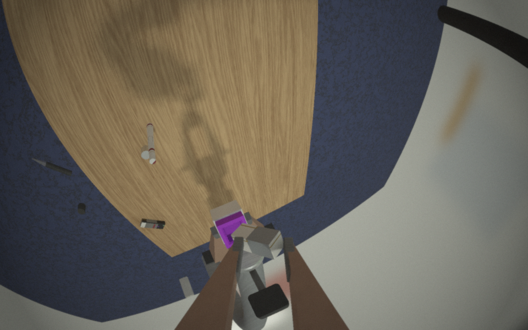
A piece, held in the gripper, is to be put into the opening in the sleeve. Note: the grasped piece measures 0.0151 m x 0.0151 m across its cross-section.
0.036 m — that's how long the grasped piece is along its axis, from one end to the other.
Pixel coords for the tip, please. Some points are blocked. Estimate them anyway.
(239, 235)

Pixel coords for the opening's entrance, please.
(235, 232)

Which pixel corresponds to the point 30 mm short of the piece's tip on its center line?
(270, 243)

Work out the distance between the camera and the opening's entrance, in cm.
19.8 cm

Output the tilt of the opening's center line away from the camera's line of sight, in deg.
33 deg

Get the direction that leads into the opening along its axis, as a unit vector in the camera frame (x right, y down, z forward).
[-0.35, -0.20, 0.91]

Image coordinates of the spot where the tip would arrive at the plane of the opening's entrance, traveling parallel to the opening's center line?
(232, 220)

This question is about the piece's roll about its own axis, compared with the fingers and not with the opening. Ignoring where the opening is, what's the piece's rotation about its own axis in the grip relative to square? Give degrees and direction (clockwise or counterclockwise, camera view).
29° counterclockwise

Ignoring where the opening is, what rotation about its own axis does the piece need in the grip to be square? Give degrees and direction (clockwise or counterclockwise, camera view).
29° clockwise

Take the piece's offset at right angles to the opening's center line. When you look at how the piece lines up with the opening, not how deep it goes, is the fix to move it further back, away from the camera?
Yes

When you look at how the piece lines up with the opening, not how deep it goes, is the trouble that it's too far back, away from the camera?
No

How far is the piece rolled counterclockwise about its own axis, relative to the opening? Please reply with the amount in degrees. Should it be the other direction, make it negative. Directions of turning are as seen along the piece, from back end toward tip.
+2

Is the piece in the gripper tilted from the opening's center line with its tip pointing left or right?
left
